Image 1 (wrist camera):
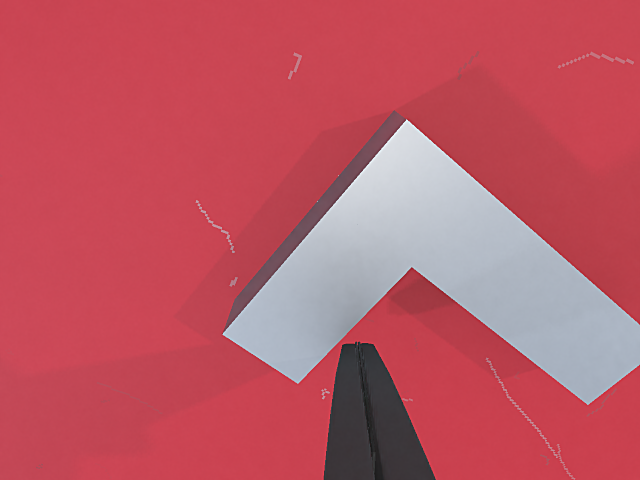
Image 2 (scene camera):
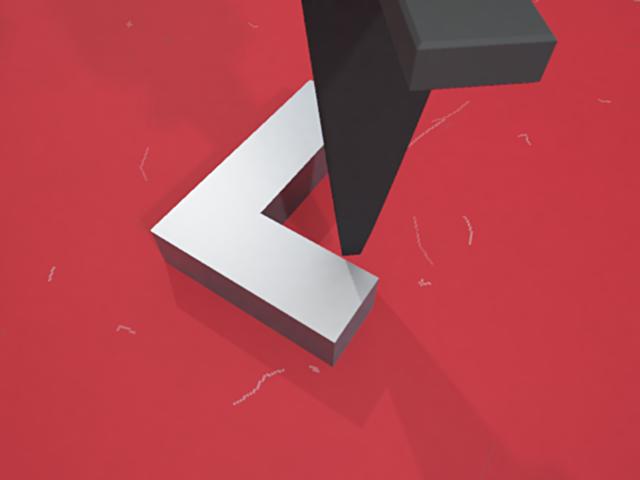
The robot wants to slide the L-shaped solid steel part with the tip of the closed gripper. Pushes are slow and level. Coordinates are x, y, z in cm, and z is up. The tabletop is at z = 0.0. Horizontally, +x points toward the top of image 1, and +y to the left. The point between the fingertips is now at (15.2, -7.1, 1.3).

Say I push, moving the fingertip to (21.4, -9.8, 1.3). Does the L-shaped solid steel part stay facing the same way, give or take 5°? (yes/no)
no
